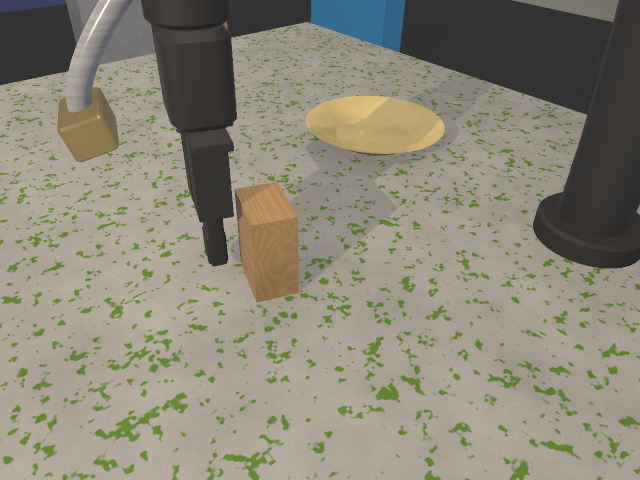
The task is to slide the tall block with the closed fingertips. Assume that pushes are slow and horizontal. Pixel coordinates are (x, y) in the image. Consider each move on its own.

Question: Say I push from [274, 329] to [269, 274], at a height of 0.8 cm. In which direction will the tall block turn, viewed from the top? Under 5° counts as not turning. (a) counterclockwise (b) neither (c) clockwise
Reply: b

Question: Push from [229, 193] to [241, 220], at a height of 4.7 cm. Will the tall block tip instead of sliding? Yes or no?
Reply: No
